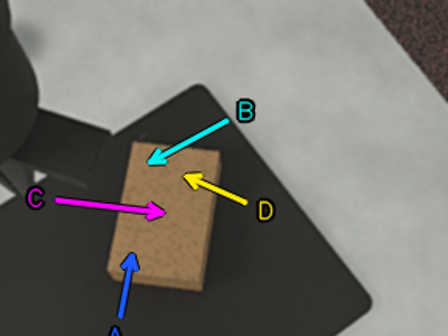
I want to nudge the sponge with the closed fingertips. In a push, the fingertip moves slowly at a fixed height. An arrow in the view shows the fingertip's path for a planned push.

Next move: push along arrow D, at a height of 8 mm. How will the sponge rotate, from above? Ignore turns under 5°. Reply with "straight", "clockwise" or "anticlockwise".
anticlockwise

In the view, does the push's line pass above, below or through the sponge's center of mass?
Above it

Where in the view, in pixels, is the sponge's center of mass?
(167, 215)

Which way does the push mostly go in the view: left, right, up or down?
left
